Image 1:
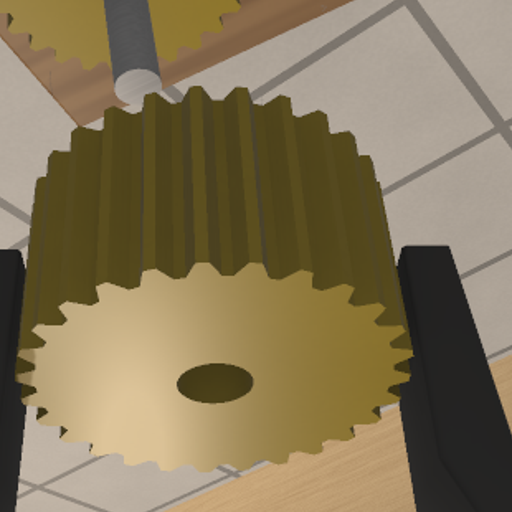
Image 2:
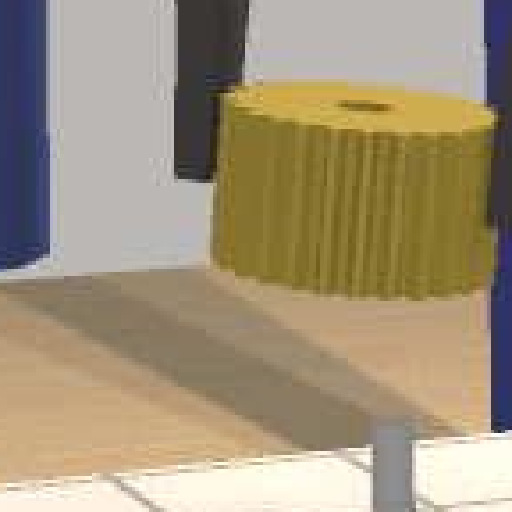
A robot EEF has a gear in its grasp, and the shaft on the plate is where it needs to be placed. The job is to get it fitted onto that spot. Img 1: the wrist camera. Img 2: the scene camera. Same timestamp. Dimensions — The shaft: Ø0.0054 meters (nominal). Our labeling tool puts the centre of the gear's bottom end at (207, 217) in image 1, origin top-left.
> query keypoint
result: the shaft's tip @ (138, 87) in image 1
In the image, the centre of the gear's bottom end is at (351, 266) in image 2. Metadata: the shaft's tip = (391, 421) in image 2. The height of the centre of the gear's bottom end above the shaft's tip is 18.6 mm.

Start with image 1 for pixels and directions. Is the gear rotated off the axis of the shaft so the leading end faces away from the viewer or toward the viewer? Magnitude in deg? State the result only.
Away, 1°
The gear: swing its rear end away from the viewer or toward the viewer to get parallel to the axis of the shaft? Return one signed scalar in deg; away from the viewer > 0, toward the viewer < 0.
1
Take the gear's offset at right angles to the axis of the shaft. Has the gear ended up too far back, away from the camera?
Yes
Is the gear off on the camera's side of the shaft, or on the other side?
the other side
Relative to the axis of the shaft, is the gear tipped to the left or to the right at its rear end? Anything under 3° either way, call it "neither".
Left
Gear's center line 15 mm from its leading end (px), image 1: (213, 337)
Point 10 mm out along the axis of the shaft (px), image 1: (147, 150)
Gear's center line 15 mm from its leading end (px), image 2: (361, 146)
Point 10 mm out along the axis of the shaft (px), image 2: (390, 340)
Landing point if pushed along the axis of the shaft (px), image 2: (354, 416)
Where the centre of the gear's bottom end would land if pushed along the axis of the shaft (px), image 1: (185, 94)
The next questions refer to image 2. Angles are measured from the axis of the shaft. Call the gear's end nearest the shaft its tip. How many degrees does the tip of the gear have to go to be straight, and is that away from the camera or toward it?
2°, toward the camera
